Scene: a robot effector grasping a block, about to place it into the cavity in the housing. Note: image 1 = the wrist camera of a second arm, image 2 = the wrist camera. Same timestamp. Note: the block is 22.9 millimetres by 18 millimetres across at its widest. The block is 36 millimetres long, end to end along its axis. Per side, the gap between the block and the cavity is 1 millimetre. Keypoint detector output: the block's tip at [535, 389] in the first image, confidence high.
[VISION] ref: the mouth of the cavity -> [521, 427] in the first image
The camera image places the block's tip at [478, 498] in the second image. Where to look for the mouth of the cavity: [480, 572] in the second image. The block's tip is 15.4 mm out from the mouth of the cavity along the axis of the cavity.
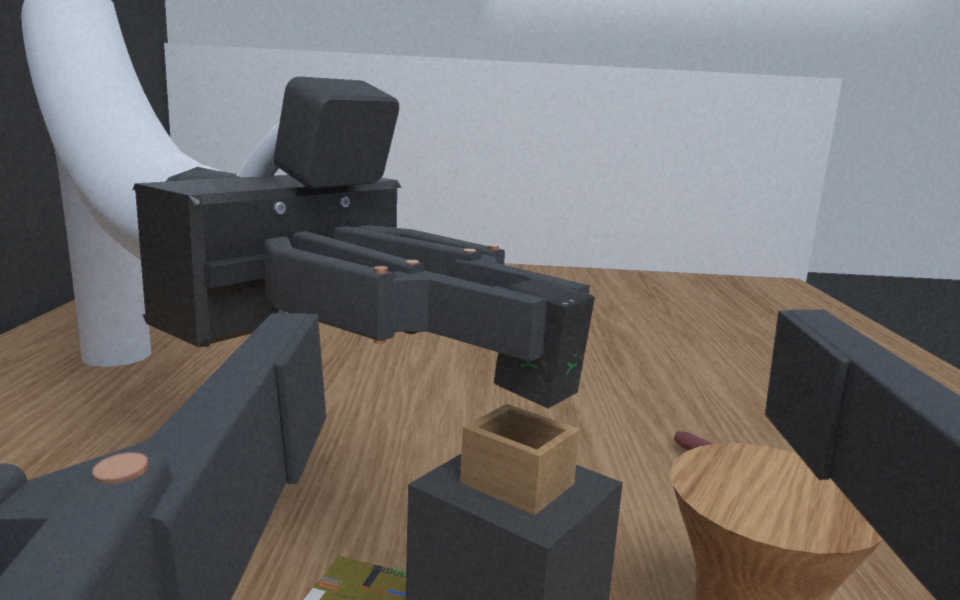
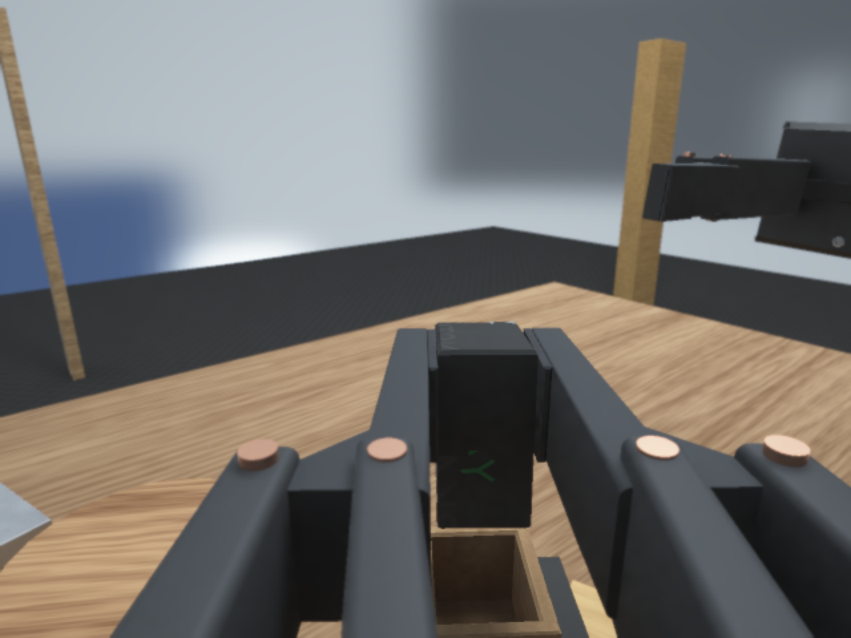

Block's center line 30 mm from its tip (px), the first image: [548, 307]
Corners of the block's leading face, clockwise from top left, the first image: [496, 385], [524, 372], [574, 394], [547, 408]
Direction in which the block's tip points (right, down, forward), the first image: [-0.12, 0.94, 0.32]
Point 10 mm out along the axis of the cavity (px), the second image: [481, 533]
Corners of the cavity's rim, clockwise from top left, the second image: [430, 534], [515, 532], [539, 618], [437, 622]
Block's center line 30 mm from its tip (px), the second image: [480, 364]
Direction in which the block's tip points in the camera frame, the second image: [0.01, 0.97, 0.23]
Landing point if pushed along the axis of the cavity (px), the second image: [477, 557]
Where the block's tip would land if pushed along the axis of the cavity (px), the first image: [532, 430]
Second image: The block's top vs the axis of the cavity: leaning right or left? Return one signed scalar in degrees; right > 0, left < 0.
-1
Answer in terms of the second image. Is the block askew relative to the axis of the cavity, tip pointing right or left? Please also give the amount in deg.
Right, 1 degree
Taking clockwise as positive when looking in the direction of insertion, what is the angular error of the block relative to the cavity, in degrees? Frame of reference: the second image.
2°
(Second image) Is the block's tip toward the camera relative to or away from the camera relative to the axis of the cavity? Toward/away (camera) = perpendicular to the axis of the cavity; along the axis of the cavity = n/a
Away
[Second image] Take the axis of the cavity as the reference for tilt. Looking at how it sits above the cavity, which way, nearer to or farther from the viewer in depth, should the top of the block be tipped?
Toward the viewer
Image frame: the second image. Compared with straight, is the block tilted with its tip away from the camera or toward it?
It's tilted with its tip toward the camera.
